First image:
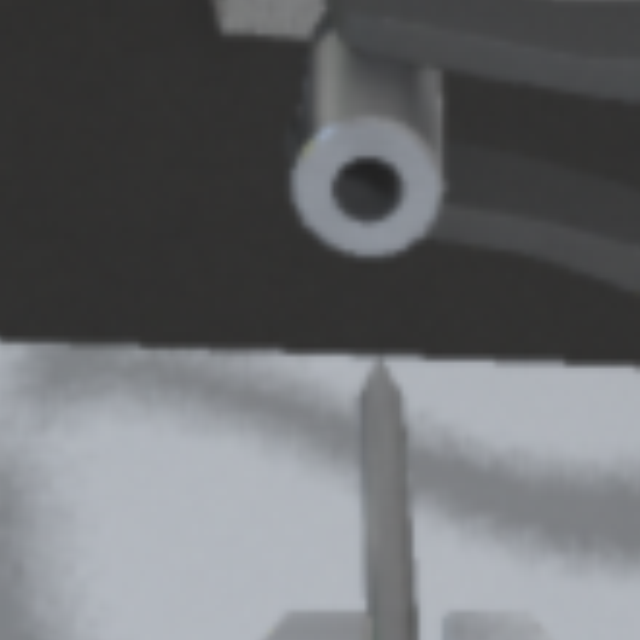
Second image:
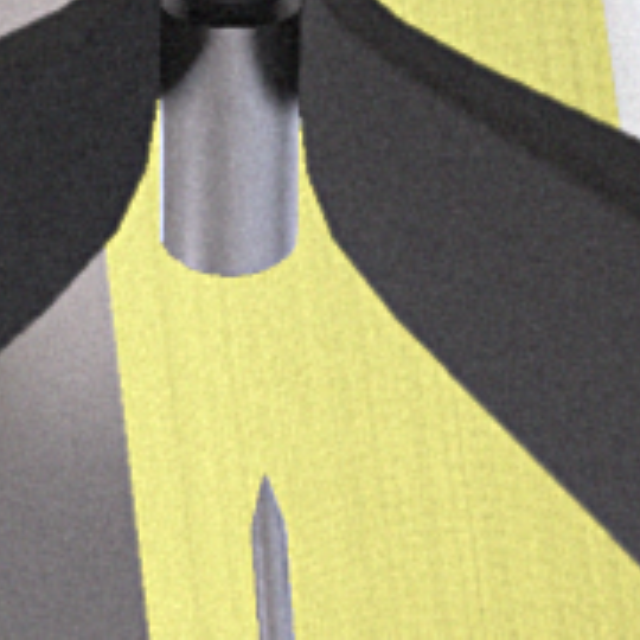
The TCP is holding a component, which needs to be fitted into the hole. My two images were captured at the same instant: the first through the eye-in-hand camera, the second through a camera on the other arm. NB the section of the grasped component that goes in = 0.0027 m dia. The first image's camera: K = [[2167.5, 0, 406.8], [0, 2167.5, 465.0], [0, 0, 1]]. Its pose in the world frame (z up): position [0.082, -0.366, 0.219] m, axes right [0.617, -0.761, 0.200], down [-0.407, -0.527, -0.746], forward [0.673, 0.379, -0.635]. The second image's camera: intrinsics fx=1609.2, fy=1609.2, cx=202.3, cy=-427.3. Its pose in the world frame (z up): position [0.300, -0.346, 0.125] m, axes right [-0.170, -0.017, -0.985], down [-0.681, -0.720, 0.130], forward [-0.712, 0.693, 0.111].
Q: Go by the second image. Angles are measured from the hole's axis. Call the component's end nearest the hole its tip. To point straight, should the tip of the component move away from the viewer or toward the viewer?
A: toward
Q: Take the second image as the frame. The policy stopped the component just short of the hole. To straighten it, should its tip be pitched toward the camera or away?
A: Its tip should be pitched toward the camera.
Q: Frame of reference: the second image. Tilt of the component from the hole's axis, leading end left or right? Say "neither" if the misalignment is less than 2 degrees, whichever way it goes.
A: Left
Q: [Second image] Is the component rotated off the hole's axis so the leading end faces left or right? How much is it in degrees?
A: 5 degrees left
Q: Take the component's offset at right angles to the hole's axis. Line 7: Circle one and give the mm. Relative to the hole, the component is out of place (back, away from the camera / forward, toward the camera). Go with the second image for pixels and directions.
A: Forward, toward the camera, 1.7 mm
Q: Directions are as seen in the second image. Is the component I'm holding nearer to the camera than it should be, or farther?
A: It's nearer than it should be.
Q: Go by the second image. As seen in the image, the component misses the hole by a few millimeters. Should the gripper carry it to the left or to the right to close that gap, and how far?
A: To the left, 2.8 mm
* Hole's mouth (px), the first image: [368, 190]
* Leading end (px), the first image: [378, 361]
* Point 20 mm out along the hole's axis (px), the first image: [362, 333]
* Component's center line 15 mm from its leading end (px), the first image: [386, 517]
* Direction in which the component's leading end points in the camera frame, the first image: [-0.04, -0.60, 0.80]
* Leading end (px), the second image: [264, 476]
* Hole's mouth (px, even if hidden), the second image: [228, 239]
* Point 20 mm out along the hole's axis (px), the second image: [226, 486]
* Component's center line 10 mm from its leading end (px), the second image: [273, 603]
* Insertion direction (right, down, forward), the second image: [0.01, -0.99, -0.16]
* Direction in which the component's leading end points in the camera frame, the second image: [-0.07, -0.99, -0.10]
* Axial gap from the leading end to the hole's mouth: 17.7 mm
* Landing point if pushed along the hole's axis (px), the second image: [267, 253]
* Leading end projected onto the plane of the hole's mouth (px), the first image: [381, 233]
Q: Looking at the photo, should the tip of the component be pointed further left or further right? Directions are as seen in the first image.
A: It should be pointed further right.
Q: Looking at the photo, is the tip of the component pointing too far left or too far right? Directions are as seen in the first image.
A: It's pointing too far left.
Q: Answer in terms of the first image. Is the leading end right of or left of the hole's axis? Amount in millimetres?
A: 1.0 mm right
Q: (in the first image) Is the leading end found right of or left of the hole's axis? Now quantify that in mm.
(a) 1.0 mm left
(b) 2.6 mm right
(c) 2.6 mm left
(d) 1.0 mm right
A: d
